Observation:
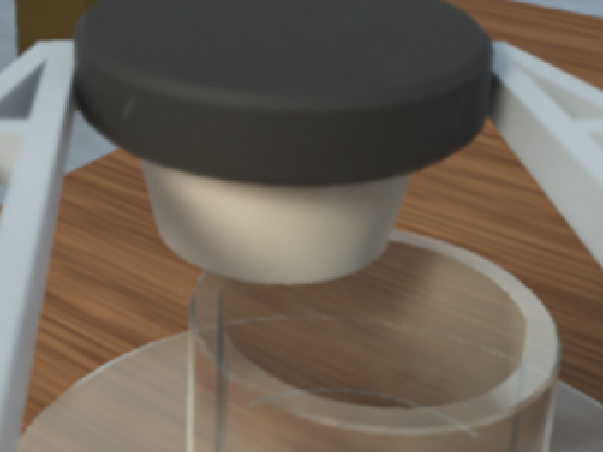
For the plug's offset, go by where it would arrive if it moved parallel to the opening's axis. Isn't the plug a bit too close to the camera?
No
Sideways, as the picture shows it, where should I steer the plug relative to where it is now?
Further right
